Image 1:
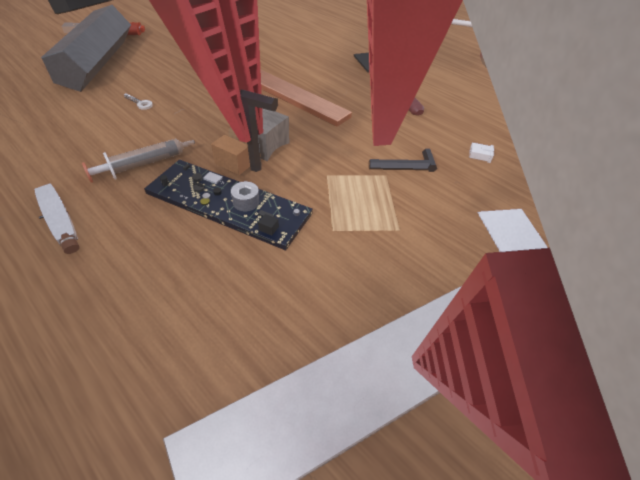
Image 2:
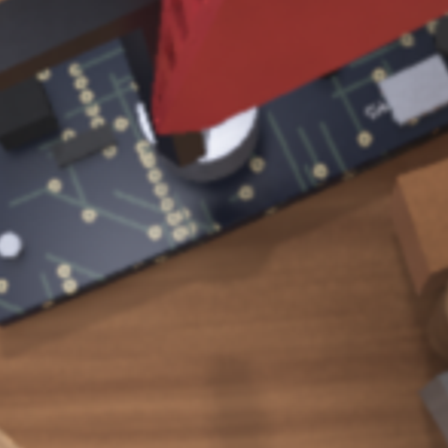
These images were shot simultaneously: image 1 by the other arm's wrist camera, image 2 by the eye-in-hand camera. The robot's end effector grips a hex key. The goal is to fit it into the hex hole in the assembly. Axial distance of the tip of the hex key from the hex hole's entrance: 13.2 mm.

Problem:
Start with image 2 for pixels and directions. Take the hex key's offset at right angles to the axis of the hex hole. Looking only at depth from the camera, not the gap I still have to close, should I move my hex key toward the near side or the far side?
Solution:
Toward the far side.
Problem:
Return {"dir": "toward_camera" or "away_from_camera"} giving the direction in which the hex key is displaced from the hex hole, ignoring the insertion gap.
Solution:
{"dir": "toward_camera"}
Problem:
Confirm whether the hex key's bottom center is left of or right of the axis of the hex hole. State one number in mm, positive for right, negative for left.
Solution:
-3
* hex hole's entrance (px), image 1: (244,190)
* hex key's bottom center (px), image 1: (256,168)
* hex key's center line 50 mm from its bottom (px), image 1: (247,95)
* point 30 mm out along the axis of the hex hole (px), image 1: (239,152)
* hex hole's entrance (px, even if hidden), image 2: (197,104)
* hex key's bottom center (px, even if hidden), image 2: (184,141)
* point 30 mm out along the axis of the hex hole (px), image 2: (174,23)
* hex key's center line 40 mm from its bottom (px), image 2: (152,18)
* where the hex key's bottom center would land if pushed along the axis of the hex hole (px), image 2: (193,169)
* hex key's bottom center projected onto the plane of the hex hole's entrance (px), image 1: (257,184)
